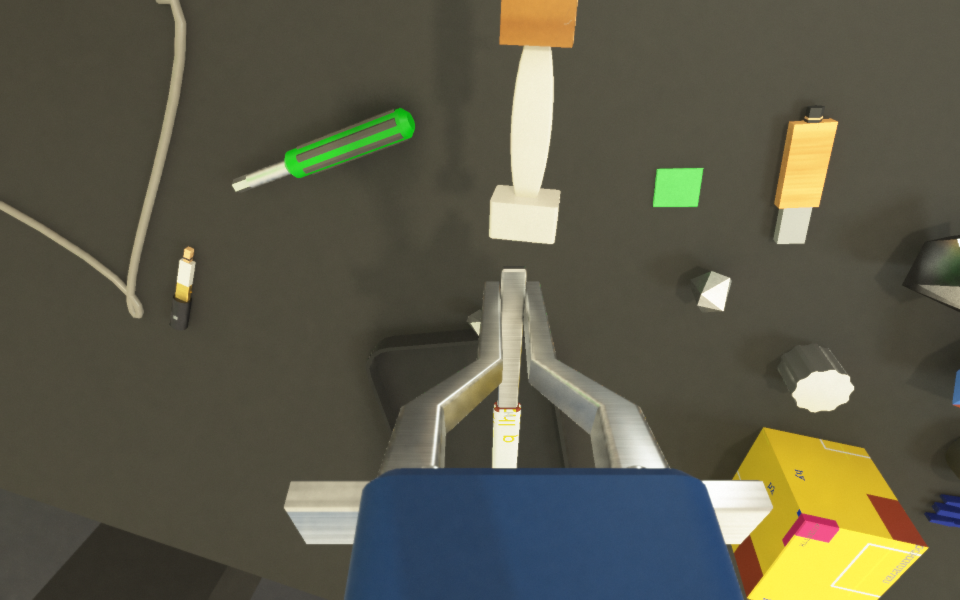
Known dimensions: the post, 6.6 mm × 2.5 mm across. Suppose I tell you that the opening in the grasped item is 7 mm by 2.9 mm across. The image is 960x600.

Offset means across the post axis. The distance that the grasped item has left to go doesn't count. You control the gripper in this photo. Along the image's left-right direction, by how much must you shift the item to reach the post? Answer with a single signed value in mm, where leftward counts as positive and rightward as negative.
+1.8 mm

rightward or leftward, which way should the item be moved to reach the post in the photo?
leftward

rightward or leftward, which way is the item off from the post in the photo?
rightward

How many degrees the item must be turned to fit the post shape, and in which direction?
10° counterclockwise

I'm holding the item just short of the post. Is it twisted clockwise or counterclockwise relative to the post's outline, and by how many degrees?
Clockwise, 10 degrees.

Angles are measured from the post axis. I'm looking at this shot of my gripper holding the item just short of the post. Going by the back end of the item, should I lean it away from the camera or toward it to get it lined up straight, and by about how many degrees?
Toward the camera, 6°

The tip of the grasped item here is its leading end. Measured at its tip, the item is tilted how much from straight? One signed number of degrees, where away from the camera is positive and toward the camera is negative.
-6°

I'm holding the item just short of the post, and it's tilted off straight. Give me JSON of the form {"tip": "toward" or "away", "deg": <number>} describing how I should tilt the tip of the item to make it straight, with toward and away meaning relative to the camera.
{"tip": "away", "deg": 6}

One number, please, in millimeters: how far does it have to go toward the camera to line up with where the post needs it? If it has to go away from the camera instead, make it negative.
-1.2 mm

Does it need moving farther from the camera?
Yes.

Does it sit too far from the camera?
No.
